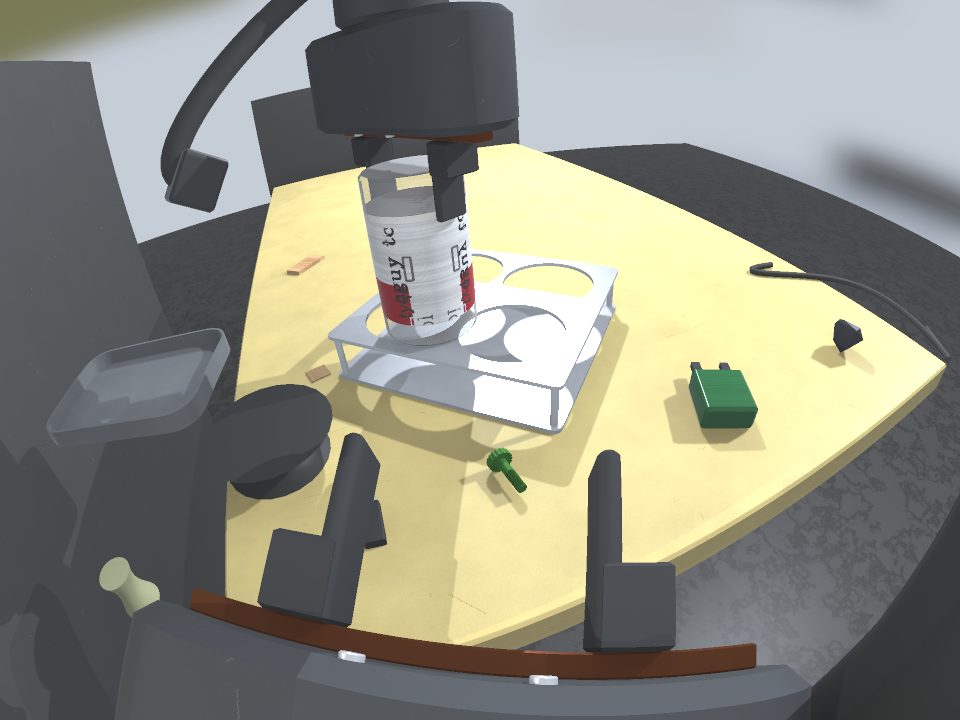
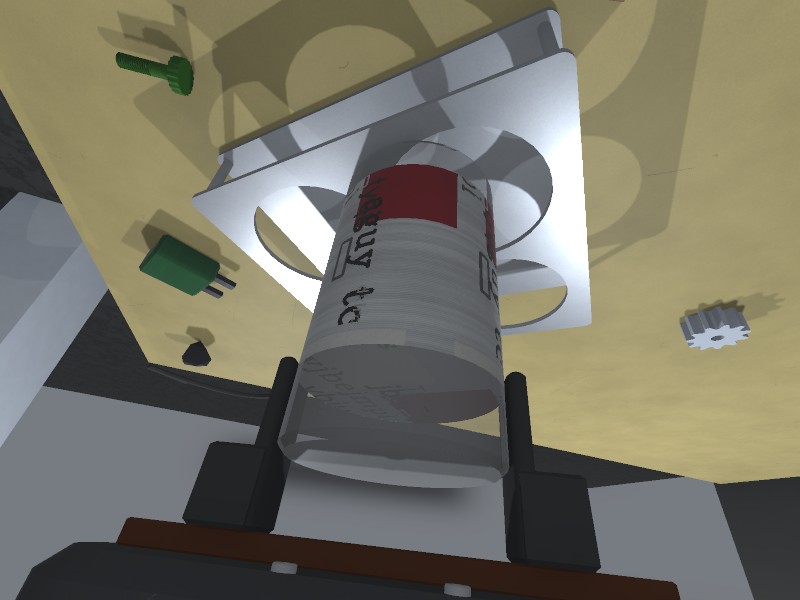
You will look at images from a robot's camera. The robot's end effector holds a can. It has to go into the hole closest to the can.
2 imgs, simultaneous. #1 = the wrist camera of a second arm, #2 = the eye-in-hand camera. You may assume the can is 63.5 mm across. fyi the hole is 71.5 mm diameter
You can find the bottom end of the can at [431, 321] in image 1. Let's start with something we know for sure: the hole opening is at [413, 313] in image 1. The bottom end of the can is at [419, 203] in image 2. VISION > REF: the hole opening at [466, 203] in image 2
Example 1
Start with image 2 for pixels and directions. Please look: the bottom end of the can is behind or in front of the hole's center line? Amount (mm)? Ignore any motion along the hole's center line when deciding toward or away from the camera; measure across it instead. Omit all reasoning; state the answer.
0.4 mm behind
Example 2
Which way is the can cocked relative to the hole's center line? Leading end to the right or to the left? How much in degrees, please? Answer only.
0 deg
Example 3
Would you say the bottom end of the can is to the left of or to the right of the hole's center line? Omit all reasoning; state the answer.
Left
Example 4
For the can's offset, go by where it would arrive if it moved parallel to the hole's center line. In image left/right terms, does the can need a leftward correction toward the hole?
No
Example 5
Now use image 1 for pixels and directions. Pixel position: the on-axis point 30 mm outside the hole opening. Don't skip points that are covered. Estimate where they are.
[407, 276]
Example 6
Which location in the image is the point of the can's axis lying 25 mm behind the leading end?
[427, 290]
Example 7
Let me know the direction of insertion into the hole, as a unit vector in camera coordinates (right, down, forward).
[0.07, 0.81, 0.58]
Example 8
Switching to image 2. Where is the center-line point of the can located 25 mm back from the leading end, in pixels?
[414, 244]
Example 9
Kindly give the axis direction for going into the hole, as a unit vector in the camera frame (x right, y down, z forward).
[0.10, -0.82, 0.56]
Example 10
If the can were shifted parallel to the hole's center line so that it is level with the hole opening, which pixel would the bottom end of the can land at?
[419, 203]
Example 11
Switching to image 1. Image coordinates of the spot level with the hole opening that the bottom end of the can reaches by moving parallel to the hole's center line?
[431, 322]
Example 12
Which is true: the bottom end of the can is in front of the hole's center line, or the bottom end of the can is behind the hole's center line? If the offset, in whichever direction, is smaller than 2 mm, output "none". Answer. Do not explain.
In front
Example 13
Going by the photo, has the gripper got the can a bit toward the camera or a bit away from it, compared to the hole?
A bit toward the camera, 17.2 mm.
